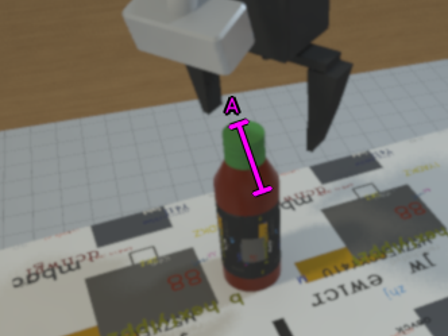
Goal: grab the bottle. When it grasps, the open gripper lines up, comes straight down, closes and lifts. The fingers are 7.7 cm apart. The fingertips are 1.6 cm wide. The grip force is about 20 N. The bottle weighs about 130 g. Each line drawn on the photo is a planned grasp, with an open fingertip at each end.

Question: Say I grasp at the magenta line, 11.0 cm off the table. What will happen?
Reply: It's held firmly, and lifts cleanly.
